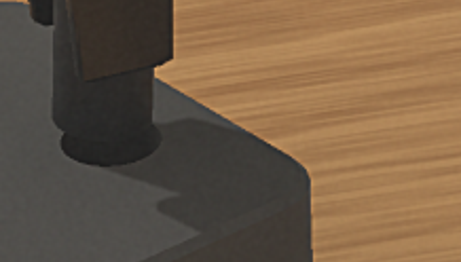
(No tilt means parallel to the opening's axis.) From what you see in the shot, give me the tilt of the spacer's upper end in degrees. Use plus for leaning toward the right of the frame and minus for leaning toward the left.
5°
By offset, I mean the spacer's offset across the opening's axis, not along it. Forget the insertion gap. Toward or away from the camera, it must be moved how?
Toward the camera
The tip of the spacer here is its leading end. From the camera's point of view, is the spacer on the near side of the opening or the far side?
The far side.
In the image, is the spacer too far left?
Yes
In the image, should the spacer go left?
No
